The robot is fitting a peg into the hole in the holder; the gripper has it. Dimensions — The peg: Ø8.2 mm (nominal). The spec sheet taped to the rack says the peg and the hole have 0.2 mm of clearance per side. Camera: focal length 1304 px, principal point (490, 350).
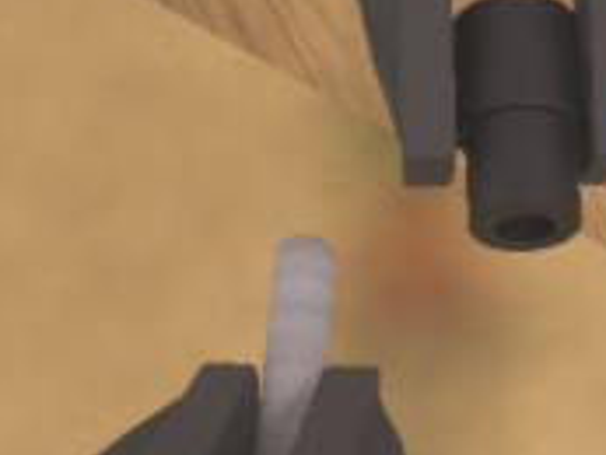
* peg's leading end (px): (306, 244)
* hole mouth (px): (525, 229)
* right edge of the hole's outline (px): (556, 228)
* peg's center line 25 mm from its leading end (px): (290, 414)
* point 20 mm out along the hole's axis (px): (533, 365)
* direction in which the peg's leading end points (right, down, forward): [0.02, -0.91, 0.42]
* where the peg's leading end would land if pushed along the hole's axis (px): (306, 235)
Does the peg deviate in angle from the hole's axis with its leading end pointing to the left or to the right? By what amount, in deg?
right, 3.9 degrees
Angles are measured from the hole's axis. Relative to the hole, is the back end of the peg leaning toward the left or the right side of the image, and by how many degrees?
Toward the left side, 3.9 degrees
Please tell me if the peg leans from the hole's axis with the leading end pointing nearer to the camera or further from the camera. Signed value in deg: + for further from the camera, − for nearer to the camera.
4.0
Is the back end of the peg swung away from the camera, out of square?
No
